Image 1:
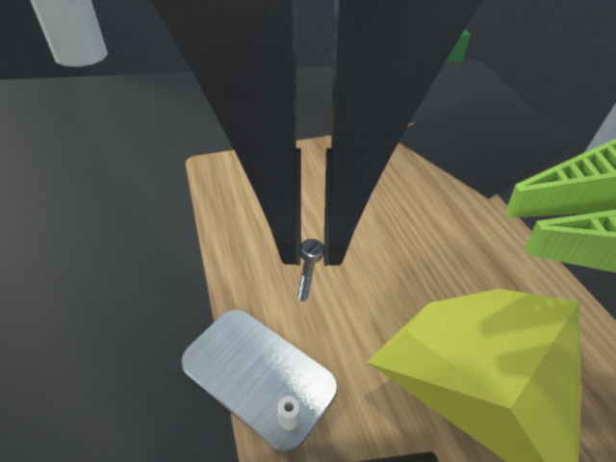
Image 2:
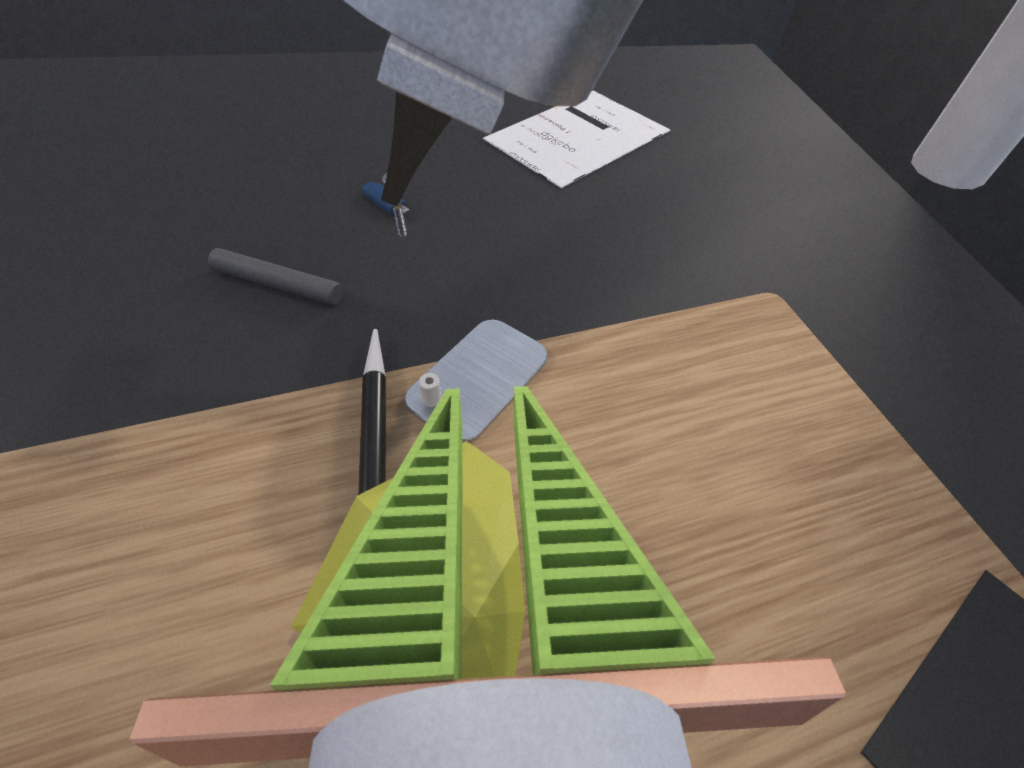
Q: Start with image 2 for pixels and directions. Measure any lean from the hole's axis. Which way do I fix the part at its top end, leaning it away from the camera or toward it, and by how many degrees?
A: Away from the camera, 4°

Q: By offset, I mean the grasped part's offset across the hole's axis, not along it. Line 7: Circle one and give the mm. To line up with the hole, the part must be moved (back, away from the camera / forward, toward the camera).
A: Back, away from the camera, 3.2 mm

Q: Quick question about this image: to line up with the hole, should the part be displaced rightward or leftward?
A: It should be displaced rightward.

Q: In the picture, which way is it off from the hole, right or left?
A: left
